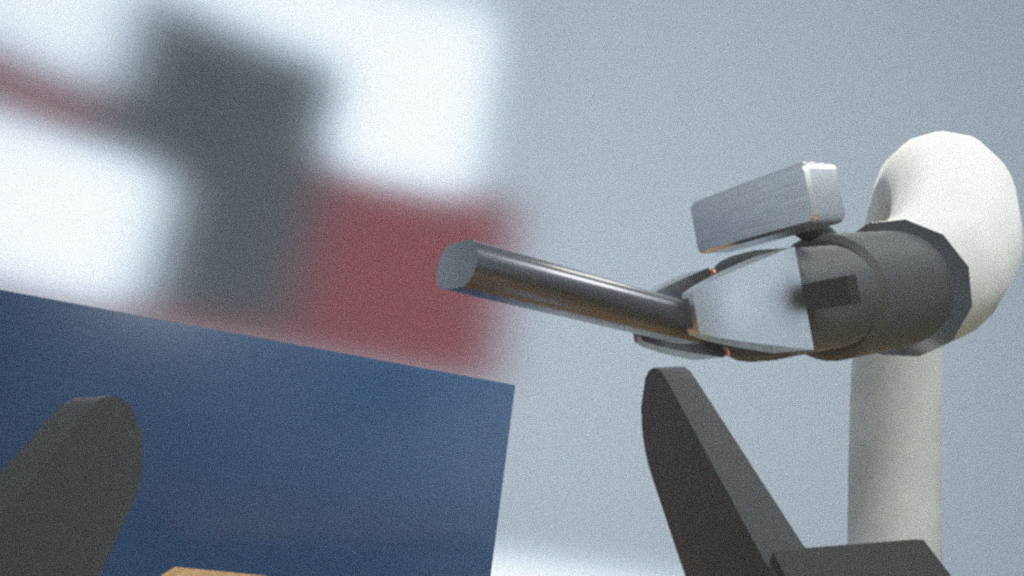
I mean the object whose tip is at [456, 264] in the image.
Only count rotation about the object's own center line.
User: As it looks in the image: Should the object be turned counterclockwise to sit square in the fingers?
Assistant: Yes
